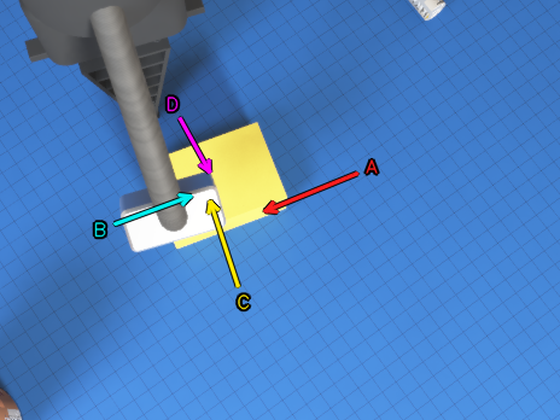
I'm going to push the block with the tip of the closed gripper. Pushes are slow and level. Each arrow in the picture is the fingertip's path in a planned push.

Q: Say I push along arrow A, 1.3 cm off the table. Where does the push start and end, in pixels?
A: From [356, 173] to [265, 210]

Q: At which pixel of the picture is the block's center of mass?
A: [216, 186]

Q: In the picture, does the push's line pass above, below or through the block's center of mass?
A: Below it

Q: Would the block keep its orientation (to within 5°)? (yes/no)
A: no
